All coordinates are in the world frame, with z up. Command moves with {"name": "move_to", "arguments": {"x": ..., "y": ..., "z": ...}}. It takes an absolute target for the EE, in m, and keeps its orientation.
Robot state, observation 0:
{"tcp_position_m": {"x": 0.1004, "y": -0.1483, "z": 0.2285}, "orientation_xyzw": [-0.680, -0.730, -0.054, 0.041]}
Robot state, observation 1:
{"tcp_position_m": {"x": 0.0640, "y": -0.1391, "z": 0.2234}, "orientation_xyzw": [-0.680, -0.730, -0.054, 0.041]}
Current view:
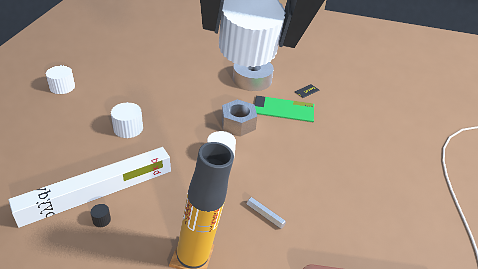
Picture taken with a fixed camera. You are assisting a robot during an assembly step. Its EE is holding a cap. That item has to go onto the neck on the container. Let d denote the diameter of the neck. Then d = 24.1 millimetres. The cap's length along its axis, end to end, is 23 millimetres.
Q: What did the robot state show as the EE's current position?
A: {"x": 0.0640, "y": -0.1391, "z": 0.2234}
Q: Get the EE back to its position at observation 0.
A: {"name": "move_to", "arguments": {"x": 0.1004, "y": -0.1483, "z": 0.2285}}
